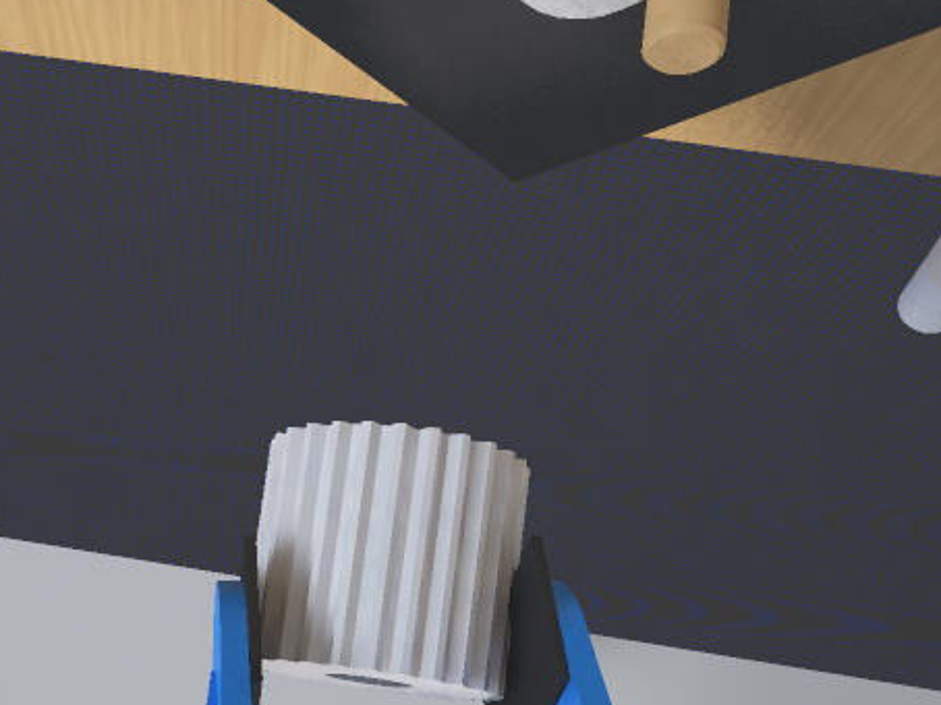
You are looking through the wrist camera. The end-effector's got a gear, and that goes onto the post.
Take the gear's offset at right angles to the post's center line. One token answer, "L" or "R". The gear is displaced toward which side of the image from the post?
L
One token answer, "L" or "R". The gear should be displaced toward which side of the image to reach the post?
R
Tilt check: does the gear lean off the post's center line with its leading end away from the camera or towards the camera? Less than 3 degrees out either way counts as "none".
towards
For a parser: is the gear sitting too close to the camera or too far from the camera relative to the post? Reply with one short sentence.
It is too far from the camera.
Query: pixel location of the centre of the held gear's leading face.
(397, 458)
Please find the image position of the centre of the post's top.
(682, 54)
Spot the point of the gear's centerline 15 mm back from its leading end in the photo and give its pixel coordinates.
(378, 610)
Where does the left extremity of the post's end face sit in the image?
(647, 53)
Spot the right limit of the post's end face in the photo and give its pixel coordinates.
(718, 54)
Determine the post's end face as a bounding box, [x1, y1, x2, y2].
[647, 32, 718, 74]
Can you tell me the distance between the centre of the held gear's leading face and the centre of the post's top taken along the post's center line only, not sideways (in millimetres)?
30
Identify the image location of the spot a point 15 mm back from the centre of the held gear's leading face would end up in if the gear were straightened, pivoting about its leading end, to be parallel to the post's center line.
(376, 607)
